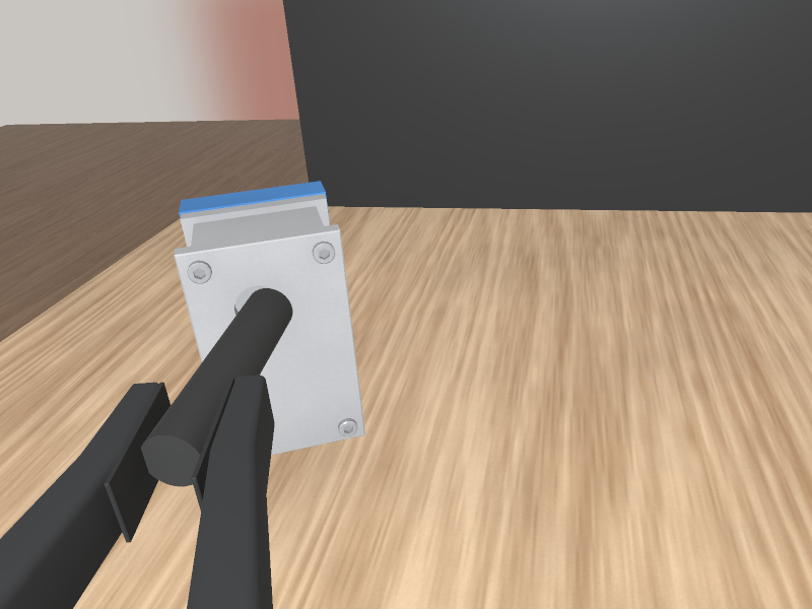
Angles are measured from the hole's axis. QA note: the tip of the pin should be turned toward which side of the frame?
Left
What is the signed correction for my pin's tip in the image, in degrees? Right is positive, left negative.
-21.0°
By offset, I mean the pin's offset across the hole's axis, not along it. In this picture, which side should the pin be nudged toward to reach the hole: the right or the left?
It should be nudged toward the left.
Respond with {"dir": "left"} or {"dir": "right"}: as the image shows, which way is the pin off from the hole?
{"dir": "right"}
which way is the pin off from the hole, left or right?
right
